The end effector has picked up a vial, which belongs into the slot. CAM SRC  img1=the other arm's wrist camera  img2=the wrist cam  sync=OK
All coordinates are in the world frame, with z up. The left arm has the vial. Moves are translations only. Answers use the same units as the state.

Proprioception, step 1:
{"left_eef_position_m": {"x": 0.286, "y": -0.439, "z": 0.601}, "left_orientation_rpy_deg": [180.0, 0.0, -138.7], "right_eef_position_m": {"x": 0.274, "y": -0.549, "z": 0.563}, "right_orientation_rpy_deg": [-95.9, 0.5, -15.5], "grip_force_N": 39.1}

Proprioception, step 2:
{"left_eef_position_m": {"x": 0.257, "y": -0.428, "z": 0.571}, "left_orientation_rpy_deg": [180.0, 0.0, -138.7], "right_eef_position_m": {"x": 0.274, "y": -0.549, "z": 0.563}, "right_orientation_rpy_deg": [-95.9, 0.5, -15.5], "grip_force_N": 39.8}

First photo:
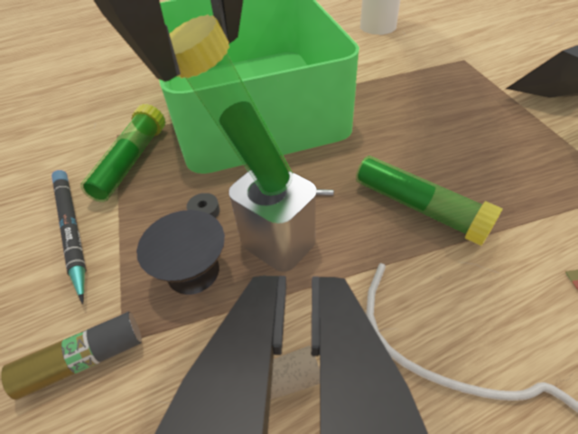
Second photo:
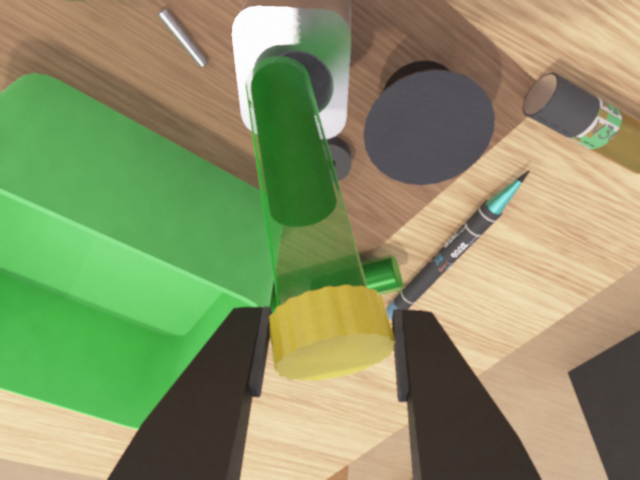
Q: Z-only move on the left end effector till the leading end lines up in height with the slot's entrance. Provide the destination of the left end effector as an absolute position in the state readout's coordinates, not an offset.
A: {"x": 0.257, "y": -0.428, "z": 0.568}
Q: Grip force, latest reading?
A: 39.8 N
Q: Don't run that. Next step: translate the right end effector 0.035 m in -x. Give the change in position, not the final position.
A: {"x": -0.035, "y": 0.000, "z": 0.000}
